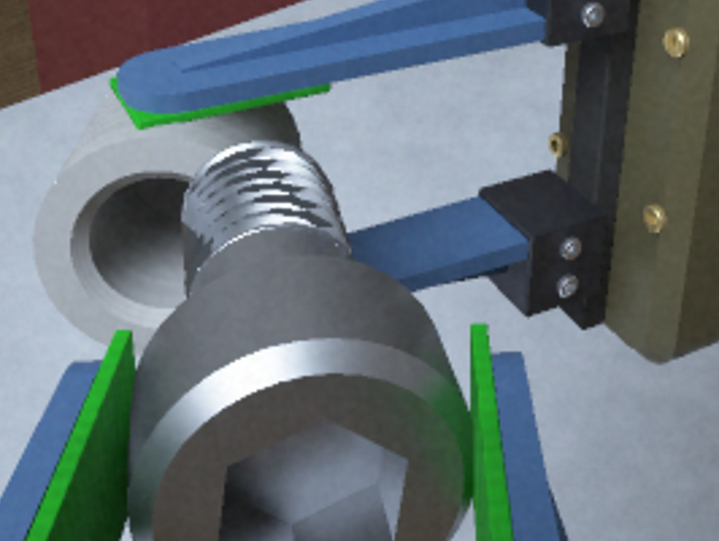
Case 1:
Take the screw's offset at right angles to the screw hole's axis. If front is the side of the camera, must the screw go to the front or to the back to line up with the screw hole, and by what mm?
To the back, 13.0 mm.
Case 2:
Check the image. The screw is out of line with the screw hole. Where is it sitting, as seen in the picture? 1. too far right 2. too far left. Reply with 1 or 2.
1
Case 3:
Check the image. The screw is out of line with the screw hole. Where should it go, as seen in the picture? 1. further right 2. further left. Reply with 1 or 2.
2
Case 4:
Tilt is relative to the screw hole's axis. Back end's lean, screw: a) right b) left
a
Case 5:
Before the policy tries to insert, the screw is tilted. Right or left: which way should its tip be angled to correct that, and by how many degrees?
Right, 10 degrees
